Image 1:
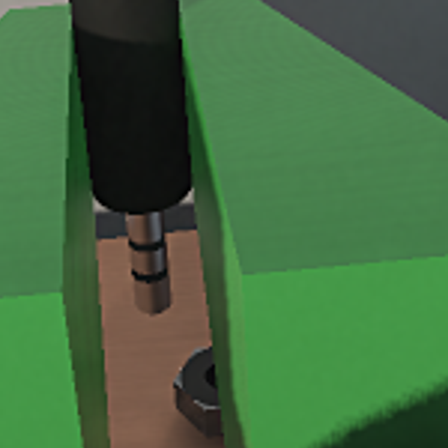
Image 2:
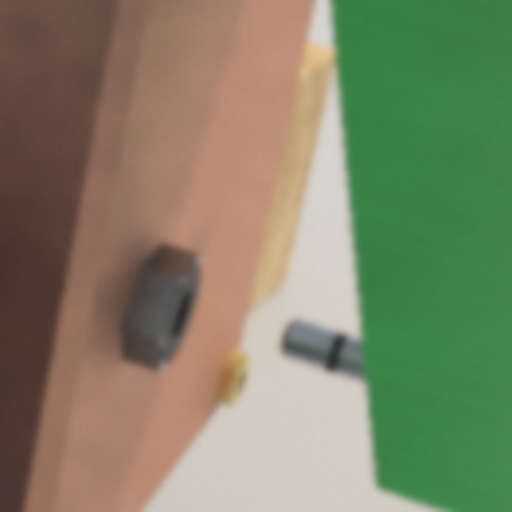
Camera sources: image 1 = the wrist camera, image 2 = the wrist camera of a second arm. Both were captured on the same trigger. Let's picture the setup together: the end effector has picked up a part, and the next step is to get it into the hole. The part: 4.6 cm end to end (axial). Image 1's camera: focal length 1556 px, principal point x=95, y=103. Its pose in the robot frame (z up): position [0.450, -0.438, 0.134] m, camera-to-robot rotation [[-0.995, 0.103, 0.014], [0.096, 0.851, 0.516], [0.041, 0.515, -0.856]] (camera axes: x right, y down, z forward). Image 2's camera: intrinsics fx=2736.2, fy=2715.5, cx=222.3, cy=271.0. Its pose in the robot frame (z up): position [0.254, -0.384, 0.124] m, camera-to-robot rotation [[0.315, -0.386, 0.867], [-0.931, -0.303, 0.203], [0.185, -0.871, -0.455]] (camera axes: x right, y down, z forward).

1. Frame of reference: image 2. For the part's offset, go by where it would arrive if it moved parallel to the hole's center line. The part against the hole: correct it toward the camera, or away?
toward the camera

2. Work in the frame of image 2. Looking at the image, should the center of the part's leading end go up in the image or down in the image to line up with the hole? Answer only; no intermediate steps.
down

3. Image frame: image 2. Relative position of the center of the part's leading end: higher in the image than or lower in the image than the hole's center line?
higher
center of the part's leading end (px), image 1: x=153, y=306
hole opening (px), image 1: x=226, y=375
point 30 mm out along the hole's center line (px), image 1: x=208, y=110
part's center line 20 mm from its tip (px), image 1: x=136, y=129
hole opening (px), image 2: x=181, y=313
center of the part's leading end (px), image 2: x=284, y=335
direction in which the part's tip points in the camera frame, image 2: [-0.93, -0.30, 0.20]
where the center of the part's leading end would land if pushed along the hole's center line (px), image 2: x=200, y=308
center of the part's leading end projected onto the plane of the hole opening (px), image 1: x=159, y=366
